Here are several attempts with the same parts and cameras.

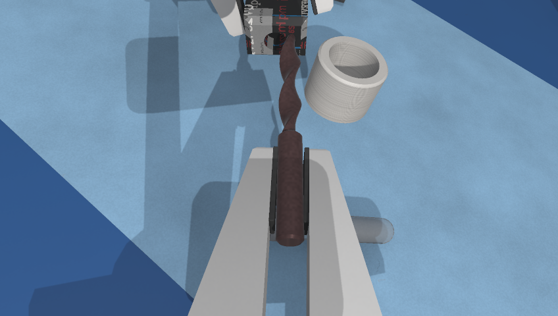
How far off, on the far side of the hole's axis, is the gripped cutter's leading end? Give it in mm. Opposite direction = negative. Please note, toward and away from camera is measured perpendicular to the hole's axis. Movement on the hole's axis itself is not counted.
-0.5

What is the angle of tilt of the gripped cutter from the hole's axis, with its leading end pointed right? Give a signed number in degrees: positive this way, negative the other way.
-1.6

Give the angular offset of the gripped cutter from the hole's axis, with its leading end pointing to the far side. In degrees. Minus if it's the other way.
0.2

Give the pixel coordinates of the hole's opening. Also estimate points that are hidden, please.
x=275, y=41

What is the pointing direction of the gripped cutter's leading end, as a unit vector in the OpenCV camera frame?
[0.02, -0.84, 0.54]

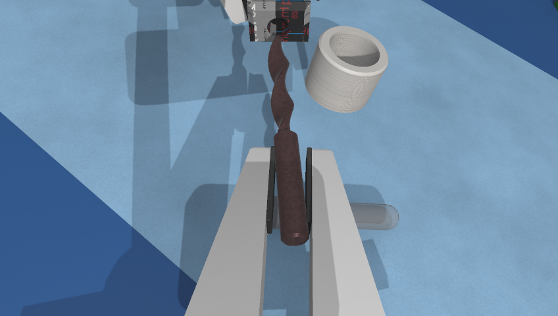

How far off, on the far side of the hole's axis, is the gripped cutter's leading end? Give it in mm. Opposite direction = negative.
3.1

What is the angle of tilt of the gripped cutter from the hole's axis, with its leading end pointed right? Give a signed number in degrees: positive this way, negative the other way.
-5.0

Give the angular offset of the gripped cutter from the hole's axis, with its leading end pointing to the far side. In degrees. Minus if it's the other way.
0.8

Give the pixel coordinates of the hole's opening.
x=278, y=27

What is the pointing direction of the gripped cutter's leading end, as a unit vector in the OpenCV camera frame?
[-0.07, -0.83, 0.55]

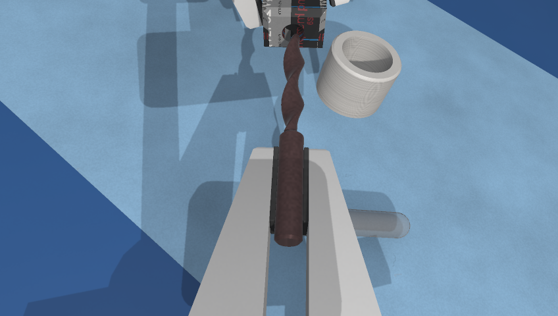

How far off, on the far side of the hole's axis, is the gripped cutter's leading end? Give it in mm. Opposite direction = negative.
1.9

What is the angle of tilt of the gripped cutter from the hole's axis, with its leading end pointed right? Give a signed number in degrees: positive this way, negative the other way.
0.0

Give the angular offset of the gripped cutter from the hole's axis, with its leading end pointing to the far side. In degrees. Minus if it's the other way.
0.0

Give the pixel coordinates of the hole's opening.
x=293, y=33

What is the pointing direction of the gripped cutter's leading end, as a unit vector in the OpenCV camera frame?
[0.04, -0.84, 0.54]

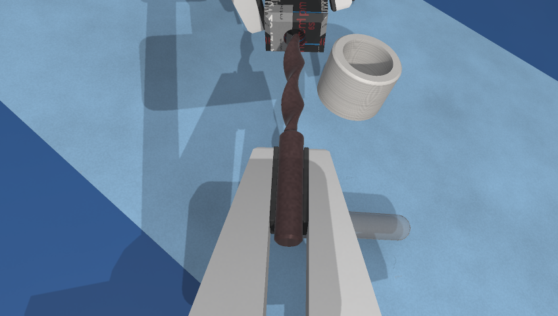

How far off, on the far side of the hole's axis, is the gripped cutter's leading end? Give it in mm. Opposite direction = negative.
0.0

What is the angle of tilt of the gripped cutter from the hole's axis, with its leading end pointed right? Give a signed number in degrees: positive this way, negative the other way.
0.0

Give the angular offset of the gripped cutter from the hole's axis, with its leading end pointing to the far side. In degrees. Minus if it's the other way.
0.0

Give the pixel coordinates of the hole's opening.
x=294, y=38

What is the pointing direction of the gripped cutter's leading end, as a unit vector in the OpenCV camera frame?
[0.04, -0.84, 0.54]
